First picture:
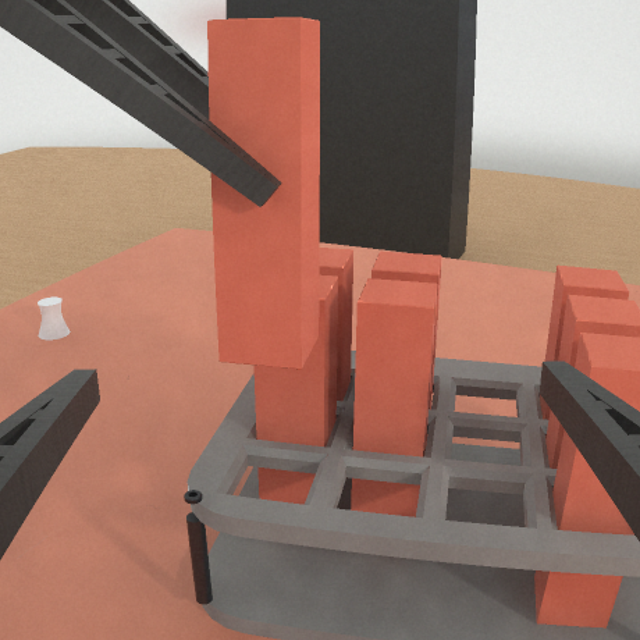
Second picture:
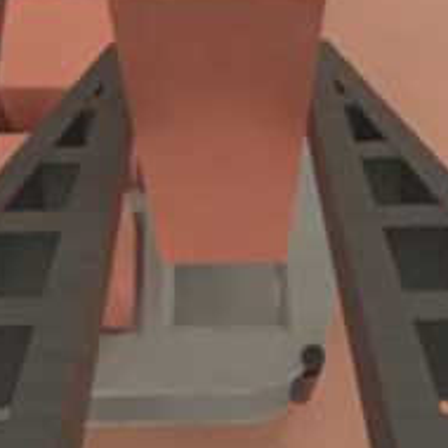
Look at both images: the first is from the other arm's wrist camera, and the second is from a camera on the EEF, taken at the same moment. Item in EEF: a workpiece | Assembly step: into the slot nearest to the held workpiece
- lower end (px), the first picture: (270, 349)
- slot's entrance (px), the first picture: (273, 473)
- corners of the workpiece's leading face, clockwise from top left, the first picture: (243, 331), (318, 337), (301, 370), (219, 362)
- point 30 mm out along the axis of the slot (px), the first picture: (271, 376)
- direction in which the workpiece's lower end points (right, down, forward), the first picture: [0.00, 0.91, 0.40]
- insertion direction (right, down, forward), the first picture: [0.00, 0.91, 0.41]
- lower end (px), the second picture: (222, 204)
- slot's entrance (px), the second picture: (224, 269)
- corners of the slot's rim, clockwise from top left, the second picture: (172, 219), (275, 218), (280, 322), (171, 324)
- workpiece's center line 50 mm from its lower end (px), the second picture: (218, 63)
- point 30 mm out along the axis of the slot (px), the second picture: (224, 219)
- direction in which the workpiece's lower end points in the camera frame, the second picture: [0.02, 0.52, 0.85]
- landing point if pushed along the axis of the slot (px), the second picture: (223, 269)
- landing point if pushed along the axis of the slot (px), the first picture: (274, 472)
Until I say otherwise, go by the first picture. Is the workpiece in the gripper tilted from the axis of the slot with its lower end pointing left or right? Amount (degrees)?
0.0 degrees
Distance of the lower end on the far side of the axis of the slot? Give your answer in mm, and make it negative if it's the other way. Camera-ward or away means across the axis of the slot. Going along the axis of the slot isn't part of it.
0
